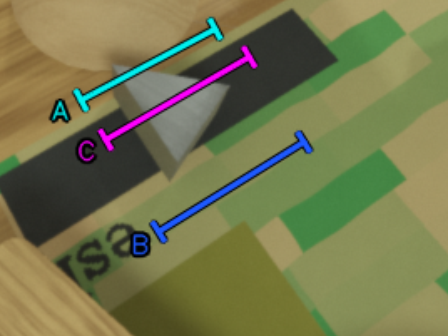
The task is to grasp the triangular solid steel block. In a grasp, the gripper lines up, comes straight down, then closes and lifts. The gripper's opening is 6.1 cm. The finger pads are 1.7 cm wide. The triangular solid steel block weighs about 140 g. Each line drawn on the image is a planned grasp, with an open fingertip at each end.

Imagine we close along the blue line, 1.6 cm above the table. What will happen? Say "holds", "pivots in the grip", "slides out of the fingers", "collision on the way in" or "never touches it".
never touches it
